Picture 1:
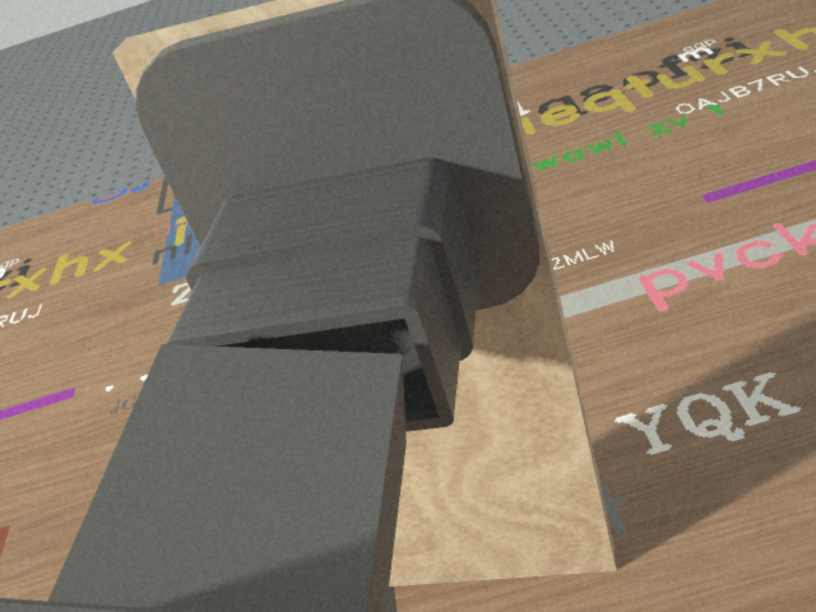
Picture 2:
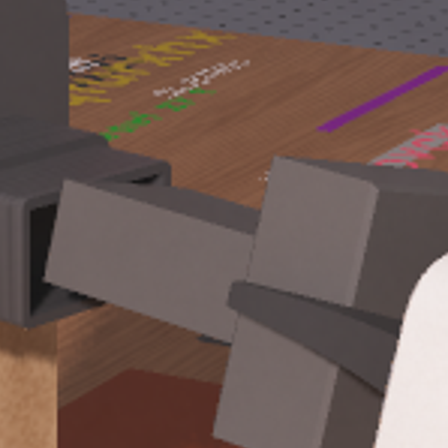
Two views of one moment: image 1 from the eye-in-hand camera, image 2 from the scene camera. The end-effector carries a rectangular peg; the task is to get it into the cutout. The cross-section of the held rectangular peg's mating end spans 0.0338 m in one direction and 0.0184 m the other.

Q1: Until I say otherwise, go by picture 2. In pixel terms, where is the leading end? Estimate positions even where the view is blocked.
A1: (110, 231)

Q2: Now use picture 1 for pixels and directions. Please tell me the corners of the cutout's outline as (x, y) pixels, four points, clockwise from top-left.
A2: (178, 351), (404, 318), (439, 418), (229, 442)

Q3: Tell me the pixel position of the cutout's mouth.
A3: (310, 385)

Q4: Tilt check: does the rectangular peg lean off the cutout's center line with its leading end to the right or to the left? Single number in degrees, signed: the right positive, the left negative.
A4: -1.6

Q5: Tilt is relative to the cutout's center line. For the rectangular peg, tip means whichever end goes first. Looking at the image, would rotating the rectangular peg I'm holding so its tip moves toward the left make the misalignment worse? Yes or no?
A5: Yes

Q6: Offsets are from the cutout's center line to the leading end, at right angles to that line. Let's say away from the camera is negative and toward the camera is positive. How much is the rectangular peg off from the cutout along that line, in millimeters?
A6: +2.2 mm

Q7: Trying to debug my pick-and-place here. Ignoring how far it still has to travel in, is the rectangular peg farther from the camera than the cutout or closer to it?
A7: Closer

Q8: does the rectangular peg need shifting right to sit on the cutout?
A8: yes

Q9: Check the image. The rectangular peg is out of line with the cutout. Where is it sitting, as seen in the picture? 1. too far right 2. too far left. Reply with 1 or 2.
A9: 2

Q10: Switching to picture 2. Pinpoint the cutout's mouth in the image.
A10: (98, 243)

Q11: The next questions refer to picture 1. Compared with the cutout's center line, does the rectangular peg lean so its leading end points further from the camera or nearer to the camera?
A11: Nearer

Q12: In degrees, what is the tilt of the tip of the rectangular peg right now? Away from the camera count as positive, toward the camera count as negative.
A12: -1.9°

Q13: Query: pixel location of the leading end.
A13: (289, 389)

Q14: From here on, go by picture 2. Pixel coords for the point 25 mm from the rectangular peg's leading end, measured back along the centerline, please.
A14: (216, 265)

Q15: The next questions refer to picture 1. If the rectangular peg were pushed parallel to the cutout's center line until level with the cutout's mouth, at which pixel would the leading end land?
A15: (295, 370)

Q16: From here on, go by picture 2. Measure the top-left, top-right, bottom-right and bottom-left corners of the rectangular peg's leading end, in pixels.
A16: (62, 184), (174, 192), (156, 277), (44, 273)

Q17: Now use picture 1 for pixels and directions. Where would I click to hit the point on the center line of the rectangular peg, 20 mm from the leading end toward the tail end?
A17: (259, 501)

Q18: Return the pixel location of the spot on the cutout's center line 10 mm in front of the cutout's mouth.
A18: (296, 433)

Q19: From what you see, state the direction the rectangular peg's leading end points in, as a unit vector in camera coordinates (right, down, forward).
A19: [0.09, -0.65, 0.76]

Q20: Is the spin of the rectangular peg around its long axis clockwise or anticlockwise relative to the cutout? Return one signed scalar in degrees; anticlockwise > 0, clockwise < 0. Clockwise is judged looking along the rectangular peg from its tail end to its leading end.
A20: -14.0

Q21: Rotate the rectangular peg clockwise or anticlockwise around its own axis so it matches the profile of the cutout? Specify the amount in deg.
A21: 14.0 deg anticlockwise

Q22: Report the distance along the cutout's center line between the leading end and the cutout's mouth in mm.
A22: 4.3 mm

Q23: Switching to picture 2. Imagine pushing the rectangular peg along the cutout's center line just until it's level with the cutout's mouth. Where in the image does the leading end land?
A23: (93, 227)

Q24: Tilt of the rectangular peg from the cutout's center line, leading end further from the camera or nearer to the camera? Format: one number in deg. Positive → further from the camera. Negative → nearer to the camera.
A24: -1.2
